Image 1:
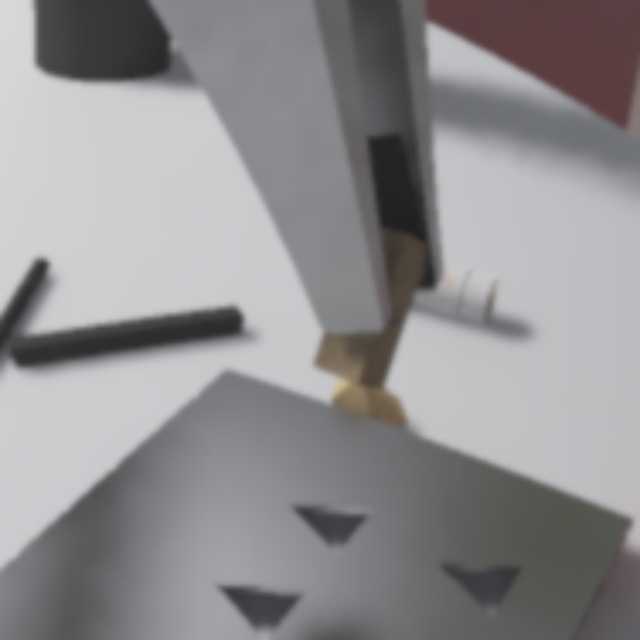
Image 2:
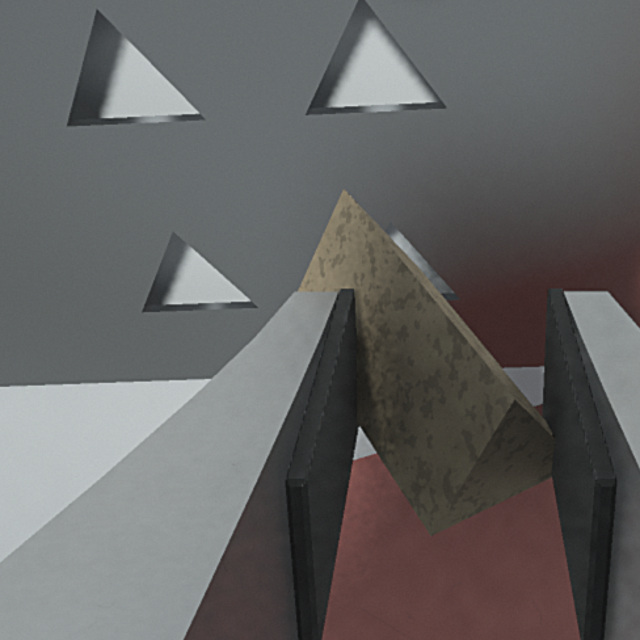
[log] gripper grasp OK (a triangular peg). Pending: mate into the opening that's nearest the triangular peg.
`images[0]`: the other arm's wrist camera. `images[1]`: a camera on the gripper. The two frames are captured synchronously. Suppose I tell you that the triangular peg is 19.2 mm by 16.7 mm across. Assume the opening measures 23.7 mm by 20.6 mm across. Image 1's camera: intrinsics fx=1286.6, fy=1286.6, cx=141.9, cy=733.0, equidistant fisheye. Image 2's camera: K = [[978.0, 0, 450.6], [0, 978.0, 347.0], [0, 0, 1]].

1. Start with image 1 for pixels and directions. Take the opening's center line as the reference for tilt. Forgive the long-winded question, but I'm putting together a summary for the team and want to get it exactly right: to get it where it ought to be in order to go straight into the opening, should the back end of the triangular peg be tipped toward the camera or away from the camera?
Toward
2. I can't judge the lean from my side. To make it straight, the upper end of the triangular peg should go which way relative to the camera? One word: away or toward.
toward
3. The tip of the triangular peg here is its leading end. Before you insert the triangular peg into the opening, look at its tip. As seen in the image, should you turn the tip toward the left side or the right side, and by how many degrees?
The right side, 11 degrees
